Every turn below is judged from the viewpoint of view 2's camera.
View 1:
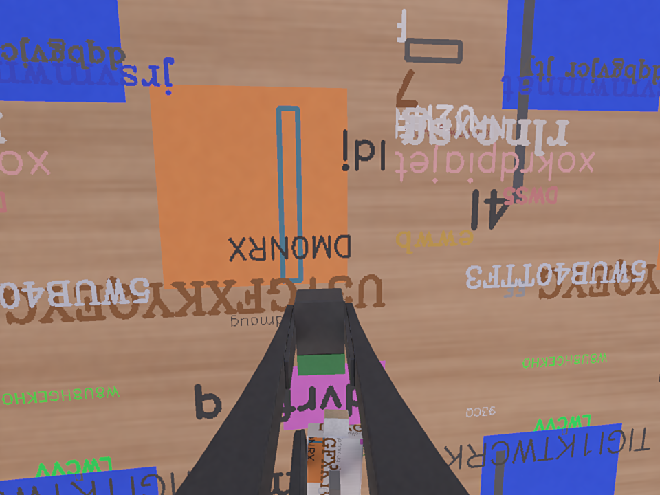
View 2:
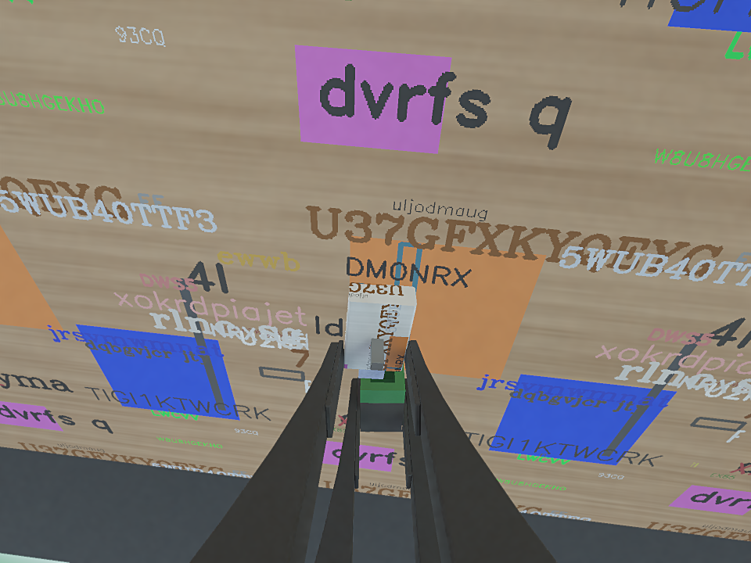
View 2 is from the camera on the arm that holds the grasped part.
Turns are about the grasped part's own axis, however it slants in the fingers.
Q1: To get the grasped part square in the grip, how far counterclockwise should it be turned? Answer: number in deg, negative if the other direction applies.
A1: 0
